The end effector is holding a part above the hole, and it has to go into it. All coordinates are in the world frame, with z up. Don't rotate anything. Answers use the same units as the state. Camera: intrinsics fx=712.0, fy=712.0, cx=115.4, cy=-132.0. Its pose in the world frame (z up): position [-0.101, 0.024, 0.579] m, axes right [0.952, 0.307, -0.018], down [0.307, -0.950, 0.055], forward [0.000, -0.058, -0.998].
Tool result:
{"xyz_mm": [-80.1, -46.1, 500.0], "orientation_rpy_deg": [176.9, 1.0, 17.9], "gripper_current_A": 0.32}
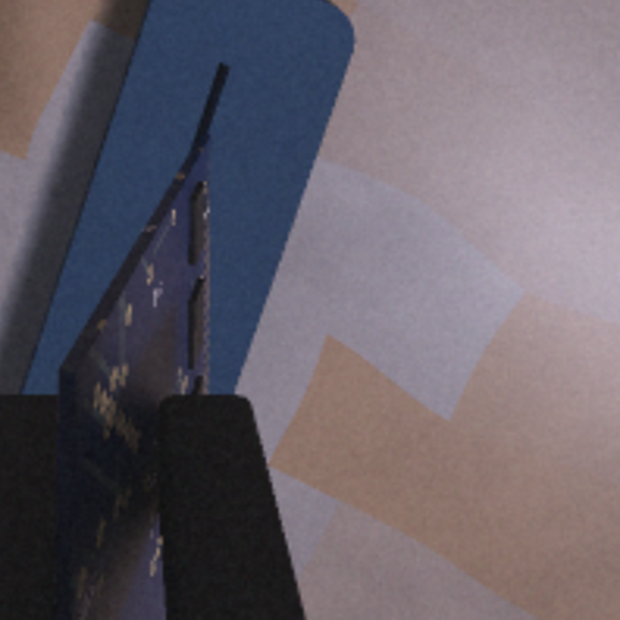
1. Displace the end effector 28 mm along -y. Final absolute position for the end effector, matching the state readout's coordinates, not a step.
[-80.1, -74.1, 500.0]
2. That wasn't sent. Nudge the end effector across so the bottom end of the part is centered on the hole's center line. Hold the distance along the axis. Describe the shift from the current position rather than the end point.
[-0.4, 0.1, 0.0]
